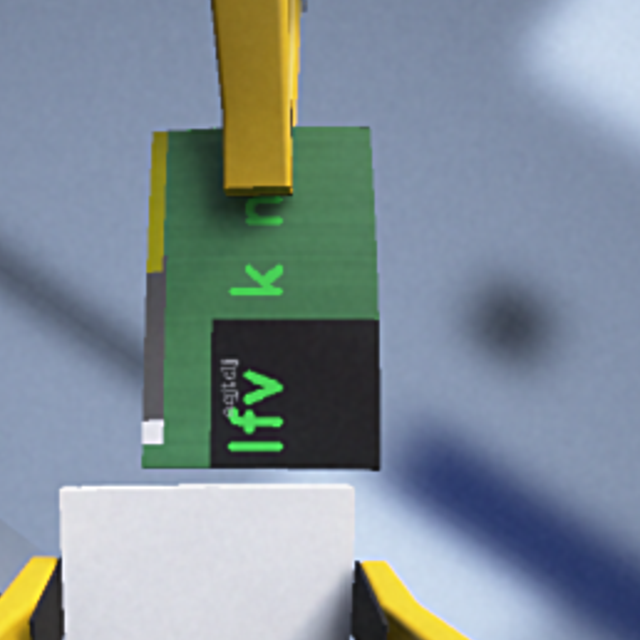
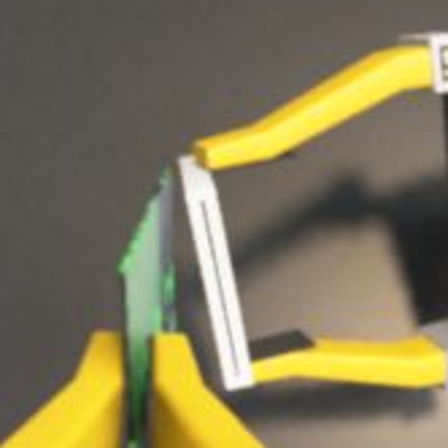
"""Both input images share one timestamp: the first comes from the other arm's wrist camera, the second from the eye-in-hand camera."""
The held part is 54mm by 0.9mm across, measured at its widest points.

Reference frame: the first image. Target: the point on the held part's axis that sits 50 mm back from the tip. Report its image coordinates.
(261, 257)
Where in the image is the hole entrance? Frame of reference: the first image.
(208, 486)
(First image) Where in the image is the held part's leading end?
(260, 469)
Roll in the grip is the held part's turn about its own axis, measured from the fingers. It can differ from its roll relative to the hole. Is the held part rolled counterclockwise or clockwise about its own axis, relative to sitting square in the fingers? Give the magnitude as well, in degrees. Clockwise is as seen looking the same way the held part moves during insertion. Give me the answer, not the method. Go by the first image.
counterclockwise, 4.1 deg
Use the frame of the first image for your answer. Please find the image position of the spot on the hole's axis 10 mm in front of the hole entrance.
(208, 438)
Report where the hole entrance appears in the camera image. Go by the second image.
(221, 292)
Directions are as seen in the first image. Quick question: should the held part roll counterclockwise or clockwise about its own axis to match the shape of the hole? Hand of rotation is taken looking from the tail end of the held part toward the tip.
counterclockwise
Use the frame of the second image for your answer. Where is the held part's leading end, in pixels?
(171, 263)
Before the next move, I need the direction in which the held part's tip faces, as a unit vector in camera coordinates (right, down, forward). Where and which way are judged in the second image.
[0.12, -0.35, 0.93]
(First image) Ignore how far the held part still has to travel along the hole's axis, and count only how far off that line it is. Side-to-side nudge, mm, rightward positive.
-11.2 mm
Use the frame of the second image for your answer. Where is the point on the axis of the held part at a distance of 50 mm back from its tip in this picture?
(152, 337)
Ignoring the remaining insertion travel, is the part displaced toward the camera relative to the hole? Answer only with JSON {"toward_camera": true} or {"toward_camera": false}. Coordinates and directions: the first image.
{"toward_camera": false}
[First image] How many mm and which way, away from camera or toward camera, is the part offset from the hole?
12.8 mm away from the camera.
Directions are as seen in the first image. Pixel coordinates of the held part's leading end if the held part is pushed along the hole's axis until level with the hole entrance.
(260, 482)
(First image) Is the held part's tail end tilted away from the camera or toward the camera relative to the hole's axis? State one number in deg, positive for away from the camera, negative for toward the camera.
6.1
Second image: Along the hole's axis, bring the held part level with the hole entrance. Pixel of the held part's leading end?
(171, 260)
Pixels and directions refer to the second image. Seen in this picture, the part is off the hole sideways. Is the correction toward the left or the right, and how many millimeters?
Toward the right, 12.1 mm
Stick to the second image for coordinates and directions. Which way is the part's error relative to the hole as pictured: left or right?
Left
